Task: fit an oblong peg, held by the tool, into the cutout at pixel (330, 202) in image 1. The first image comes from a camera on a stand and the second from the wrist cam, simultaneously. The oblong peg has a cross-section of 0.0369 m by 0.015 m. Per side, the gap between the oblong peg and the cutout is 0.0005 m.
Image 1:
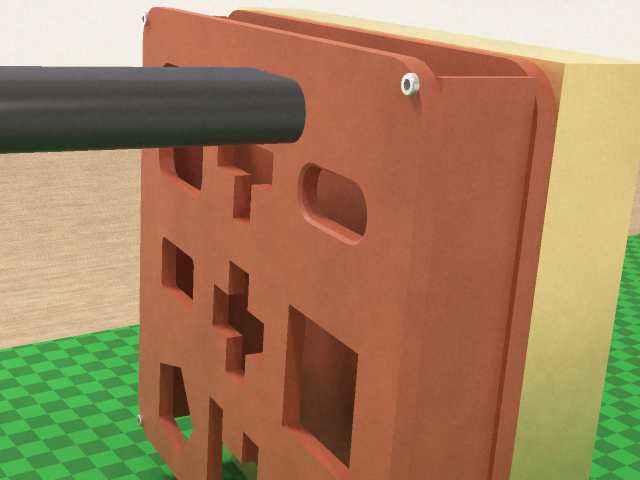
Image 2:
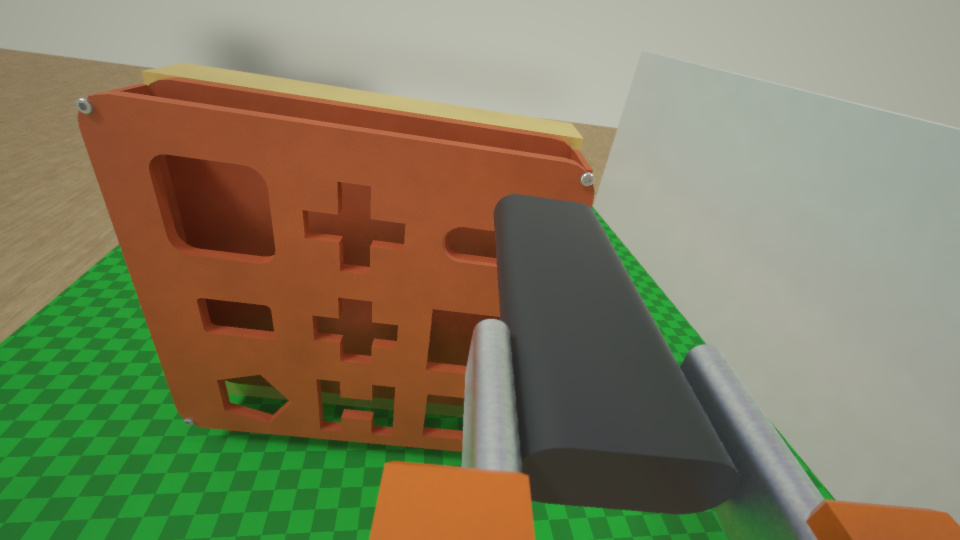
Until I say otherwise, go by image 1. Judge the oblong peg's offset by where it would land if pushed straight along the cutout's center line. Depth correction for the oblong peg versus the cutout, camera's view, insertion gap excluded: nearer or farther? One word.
farther
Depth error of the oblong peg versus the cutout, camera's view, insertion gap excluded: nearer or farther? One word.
nearer
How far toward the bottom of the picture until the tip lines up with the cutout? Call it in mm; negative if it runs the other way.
+26.4
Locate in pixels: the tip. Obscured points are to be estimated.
(270, 103)
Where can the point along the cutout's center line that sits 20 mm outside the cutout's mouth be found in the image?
(265, 207)
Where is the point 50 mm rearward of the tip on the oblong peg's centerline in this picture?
(65, 106)
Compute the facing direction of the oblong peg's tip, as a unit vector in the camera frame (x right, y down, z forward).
[0.87, -0.08, 0.48]
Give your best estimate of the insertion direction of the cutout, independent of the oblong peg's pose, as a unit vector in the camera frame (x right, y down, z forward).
[0.87, -0.08, 0.48]
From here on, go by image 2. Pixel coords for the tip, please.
(544, 218)
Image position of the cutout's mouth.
(486, 248)
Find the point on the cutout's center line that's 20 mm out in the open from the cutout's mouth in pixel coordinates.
(487, 272)
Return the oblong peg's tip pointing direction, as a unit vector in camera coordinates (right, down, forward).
[0.00, -0.53, 0.85]
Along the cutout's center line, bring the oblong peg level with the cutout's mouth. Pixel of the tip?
(535, 189)
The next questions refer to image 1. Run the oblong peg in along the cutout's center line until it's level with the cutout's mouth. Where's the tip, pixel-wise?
(367, 102)
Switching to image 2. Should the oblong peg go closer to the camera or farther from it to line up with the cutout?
Farther
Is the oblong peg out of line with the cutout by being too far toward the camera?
Yes
